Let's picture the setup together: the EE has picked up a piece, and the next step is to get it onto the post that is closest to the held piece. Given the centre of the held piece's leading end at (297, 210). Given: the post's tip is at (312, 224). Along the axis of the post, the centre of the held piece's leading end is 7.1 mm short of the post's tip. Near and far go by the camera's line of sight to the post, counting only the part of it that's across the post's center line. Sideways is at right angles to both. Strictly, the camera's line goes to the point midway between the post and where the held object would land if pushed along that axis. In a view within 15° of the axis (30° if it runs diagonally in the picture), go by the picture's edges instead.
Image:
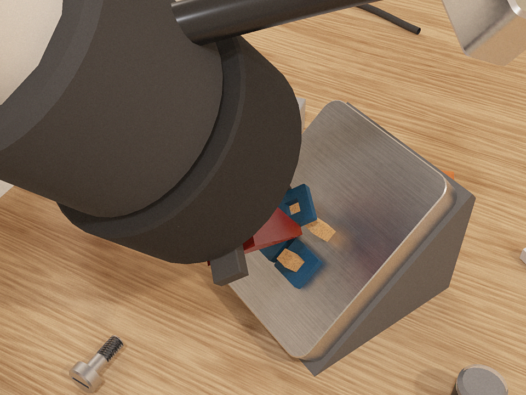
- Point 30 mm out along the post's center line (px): (281, 205)
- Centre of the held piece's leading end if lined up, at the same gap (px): (305, 220)
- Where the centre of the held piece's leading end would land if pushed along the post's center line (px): (304, 214)
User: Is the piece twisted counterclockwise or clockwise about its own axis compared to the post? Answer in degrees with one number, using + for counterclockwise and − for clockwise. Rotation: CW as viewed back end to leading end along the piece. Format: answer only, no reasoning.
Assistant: -30
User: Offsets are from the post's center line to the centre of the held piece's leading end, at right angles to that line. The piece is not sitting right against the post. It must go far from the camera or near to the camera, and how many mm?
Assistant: Near to the camera, by 6.9 mm.
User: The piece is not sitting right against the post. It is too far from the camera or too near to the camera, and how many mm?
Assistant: Too far from the camera, by 6.9 mm.
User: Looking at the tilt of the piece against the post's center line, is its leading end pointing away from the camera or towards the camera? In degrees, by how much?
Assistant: 0 degrees
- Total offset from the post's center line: 7.1 mm
